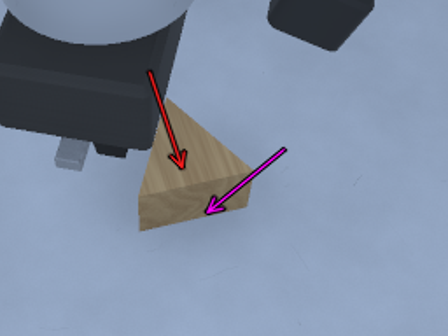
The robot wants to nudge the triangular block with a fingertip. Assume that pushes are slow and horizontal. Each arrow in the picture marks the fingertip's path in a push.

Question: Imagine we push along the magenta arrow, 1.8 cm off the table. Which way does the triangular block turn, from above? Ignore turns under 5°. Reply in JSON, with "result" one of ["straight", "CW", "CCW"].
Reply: {"result": "CW"}
